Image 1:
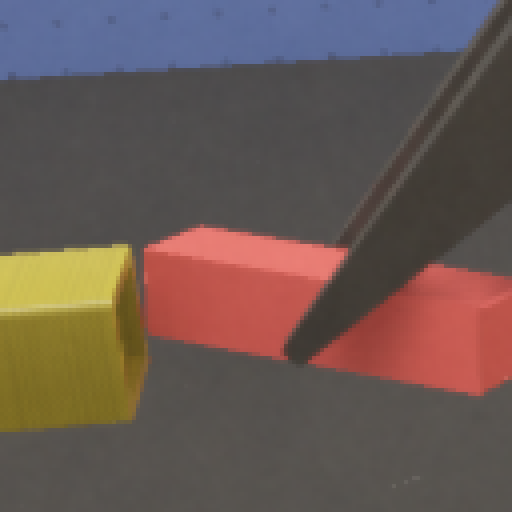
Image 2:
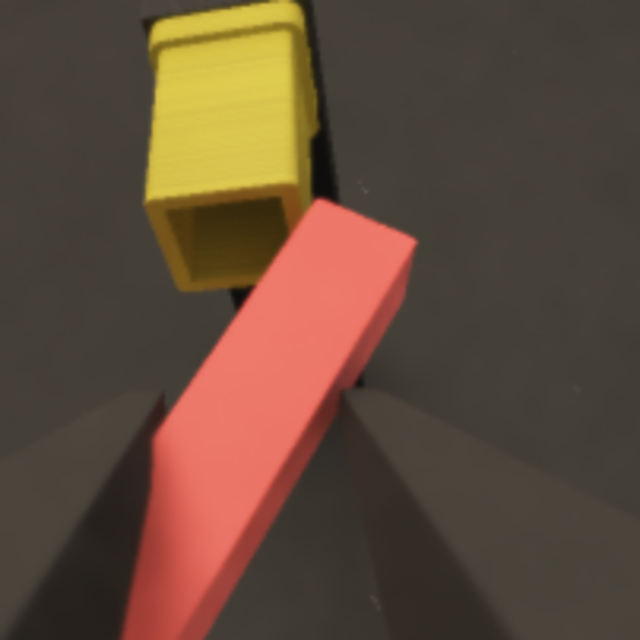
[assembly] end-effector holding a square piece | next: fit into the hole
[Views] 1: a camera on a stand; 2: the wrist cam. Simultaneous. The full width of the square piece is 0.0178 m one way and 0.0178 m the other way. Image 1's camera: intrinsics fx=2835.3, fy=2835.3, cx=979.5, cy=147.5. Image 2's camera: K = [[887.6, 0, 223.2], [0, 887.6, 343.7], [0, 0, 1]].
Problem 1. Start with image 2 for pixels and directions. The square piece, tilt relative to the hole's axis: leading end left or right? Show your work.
Leading end at (363, 248)
50 mm back along its center line: (211, 488)
If it were straight, that would be at (386, 523)
The difference has a component of 174.4 px left
At about 6.94 px/mm, that's 174.4 / 6.94 = 25.1 mm
Its tail end leans asin(25.1 / 50) = 30° that way, so its leading end points right
Answer: Right

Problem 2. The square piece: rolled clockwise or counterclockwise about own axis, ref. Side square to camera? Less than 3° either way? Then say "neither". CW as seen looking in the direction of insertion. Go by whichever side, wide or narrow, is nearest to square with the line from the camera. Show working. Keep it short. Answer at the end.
Across its leading end, its midline runs from (321, 229) to (406, 267)
Square to the camera, that would run from (323, 223) to (404, 273)
So it's rolled about 14° counterclockwise
Answer: Counterclockwise

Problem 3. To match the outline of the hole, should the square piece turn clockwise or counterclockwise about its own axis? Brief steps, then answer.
Across its leading end, its midline runs from (321, 229) to (406, 267)
Matched to the hole, that would run from (321, 234) to (407, 262)
So it's rolled about 10° clockwise
Answer: Counterclockwise

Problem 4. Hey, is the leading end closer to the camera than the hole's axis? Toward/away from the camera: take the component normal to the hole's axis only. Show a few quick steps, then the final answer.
Image 2: leading end at (363, 248), hole at (233, 241)
Image 1: leading end at (171, 279), hole at (130, 332)
Let g be the gap along the axis, d the offset away from image 2's camera, and s the offset to the right in image 2
s ≈ 22.7 mm
In image 2 it looks 0.7 mm out along the axis: 0.76 g + 0.65 d - 0.06 s = 0.7
In image 1 it looks -10.0 mm across the axis (down is positive): 0.94 d - 0.33 s = -10.0
Solving: g = 5.0 mm, d = -2.7 mm
Answer: Yes

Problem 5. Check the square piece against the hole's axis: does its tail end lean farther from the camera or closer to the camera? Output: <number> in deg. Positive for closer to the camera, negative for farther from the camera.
-4

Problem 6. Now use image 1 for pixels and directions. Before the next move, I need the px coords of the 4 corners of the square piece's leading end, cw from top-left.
(143, 251), (195, 230), (198, 306), (147, 328)

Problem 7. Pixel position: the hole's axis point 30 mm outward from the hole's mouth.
(288, 319)

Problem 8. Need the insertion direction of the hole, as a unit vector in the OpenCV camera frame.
[-0.99, 0.08, -0.11]

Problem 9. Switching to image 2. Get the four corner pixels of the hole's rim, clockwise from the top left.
(164, 210), (281, 195), (297, 270), (191, 281)

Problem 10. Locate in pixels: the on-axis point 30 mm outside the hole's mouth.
(230, 384)

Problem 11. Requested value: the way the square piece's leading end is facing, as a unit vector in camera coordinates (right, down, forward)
[0.52, -0.76, 0.39]

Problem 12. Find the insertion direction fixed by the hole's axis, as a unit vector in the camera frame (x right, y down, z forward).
[0.02, -0.83, 0.56]

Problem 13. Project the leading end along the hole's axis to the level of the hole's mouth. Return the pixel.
(361, 226)

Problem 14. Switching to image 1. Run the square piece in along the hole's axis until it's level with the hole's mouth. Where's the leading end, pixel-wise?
(146, 281)
